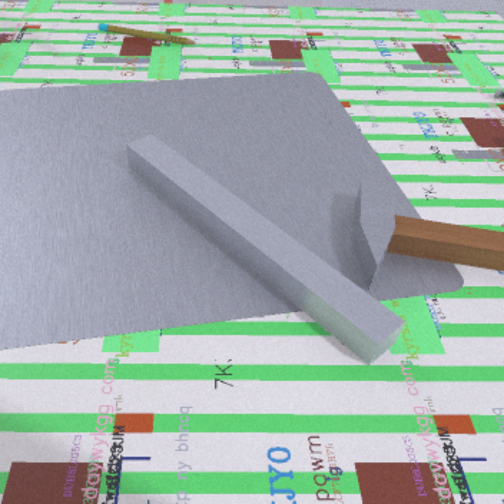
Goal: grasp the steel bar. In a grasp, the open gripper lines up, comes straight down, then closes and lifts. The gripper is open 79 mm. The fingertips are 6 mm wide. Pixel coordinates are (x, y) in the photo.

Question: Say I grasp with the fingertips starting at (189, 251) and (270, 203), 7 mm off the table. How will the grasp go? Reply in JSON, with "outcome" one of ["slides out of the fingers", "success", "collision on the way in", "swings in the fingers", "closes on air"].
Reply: {"outcome": "success"}
